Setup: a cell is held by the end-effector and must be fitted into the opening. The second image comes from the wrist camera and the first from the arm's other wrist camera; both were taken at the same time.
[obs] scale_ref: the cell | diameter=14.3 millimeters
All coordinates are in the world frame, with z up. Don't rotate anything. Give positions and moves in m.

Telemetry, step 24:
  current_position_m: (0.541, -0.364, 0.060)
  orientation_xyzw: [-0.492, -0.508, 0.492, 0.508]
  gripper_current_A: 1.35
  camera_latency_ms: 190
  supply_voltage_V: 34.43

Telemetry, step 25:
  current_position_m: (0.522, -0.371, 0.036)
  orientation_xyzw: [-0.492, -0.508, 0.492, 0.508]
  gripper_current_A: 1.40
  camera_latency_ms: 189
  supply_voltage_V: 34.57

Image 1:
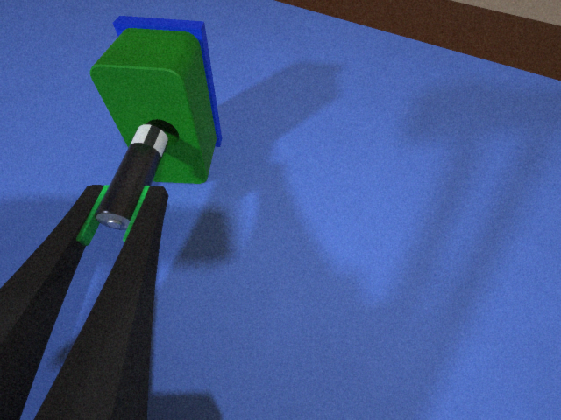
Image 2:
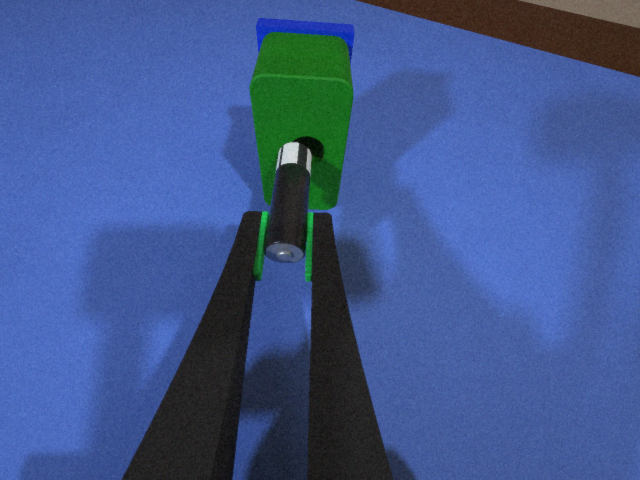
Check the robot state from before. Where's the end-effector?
(0.522, -0.371, 0.036)

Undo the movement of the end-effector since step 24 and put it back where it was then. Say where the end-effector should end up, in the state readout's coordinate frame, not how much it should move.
(0.541, -0.364, 0.060)
